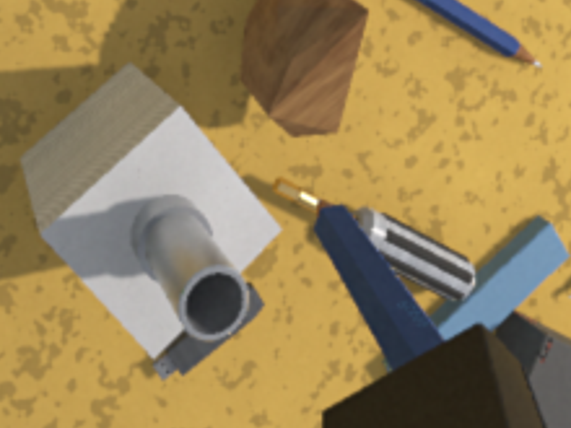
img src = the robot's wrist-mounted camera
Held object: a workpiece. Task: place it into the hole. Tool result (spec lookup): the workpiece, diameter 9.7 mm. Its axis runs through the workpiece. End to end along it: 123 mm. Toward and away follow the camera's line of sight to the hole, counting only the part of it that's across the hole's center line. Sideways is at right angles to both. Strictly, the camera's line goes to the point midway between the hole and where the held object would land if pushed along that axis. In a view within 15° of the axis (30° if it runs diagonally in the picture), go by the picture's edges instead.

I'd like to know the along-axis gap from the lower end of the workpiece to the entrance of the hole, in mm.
7.9

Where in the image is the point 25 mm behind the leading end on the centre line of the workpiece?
[341, 236]

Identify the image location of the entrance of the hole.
[214, 303]

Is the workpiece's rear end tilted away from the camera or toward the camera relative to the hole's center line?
Toward

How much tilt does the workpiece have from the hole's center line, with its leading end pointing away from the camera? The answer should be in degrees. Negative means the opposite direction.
13

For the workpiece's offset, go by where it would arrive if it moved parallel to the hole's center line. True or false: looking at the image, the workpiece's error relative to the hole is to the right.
True

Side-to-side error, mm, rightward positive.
34.5 mm

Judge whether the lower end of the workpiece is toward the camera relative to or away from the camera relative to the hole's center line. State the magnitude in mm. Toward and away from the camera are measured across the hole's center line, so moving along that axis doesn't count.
3.3 mm toward

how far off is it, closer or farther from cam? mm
closer, 3.3 mm

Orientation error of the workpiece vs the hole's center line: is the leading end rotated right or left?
Right

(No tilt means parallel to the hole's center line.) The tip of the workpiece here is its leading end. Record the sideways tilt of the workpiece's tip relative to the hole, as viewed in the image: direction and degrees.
Right, 8°

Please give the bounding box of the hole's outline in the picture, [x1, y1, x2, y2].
[185, 272, 243, 334]

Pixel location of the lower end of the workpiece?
[318, 200]
